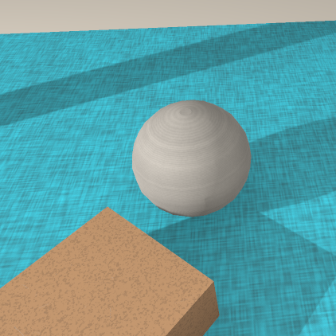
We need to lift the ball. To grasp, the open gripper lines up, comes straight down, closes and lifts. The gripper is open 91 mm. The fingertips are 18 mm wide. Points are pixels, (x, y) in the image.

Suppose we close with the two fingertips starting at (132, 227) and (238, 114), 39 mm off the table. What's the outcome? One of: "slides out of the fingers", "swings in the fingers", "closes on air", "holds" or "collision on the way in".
holds
